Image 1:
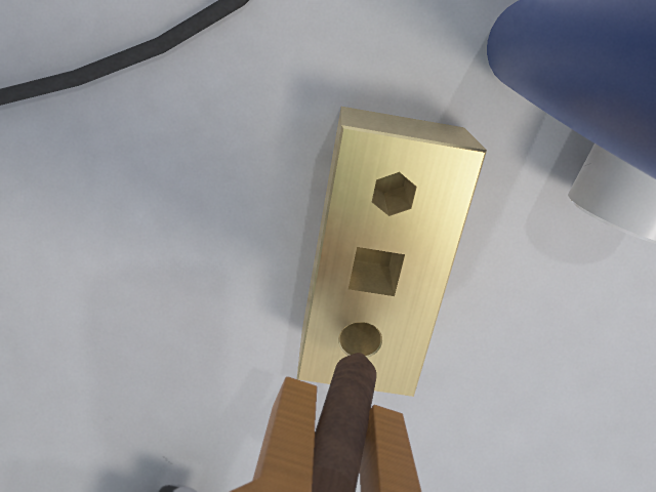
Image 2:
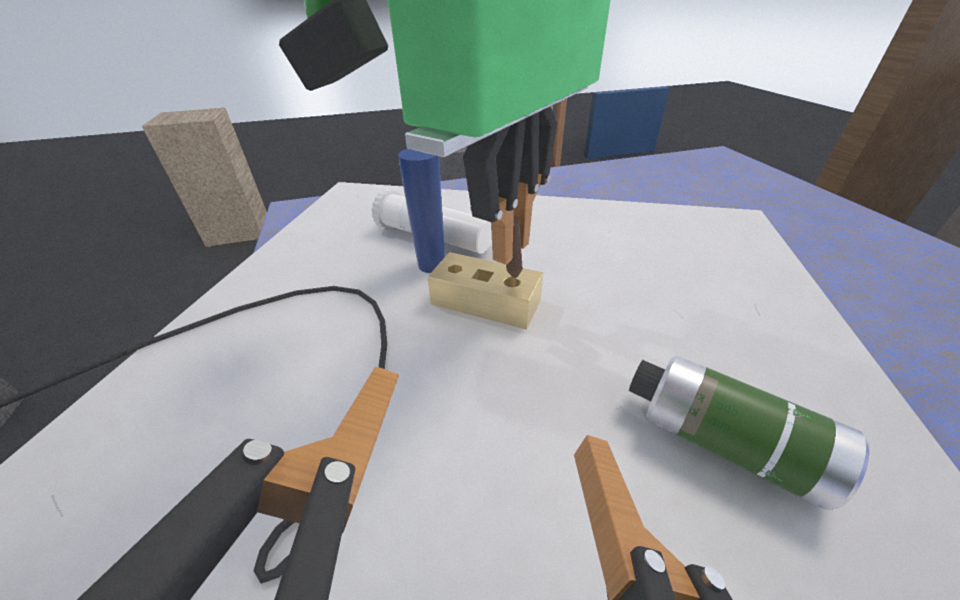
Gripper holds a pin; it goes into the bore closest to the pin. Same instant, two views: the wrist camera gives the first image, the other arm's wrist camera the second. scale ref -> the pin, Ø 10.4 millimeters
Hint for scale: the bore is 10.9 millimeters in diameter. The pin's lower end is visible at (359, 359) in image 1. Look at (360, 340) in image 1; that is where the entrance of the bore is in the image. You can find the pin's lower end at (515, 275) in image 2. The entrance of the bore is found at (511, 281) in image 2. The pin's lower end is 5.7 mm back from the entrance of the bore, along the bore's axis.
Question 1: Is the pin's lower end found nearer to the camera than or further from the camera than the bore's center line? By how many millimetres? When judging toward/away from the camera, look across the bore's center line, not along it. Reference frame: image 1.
Further, 2.0 mm
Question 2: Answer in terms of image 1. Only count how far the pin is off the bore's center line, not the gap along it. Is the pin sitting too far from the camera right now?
Yes
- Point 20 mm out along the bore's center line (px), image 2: (512, 256)
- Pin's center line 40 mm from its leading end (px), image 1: (330, 474)
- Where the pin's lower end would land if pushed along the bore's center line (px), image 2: (514, 282)
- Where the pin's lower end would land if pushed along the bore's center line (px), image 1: (358, 346)
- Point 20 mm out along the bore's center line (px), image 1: (363, 390)
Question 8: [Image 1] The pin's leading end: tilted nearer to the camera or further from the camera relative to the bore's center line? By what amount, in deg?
Further, 5°
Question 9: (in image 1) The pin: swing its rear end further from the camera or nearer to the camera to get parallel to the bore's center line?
Further
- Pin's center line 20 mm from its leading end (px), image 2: (513, 252)
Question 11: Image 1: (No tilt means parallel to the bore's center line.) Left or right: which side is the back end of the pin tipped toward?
Left
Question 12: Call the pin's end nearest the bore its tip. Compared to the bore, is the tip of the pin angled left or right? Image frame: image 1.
Right.
